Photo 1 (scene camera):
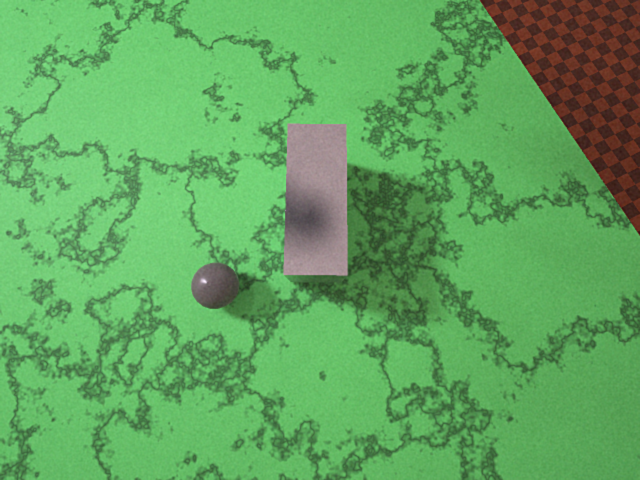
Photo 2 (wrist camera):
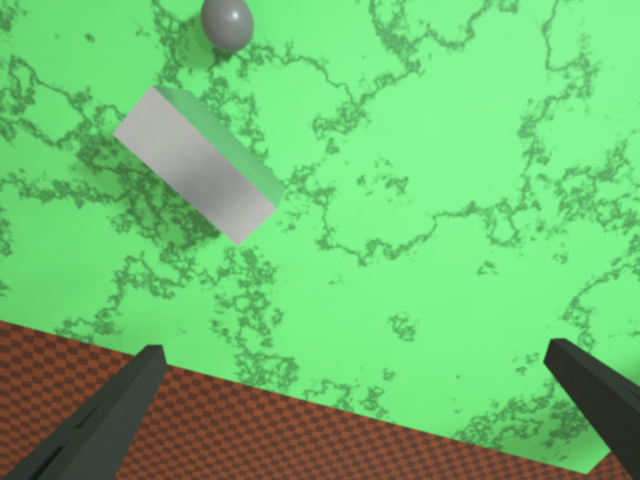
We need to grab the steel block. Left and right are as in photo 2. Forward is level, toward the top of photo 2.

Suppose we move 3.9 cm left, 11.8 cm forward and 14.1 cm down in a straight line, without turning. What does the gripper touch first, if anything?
Nothing
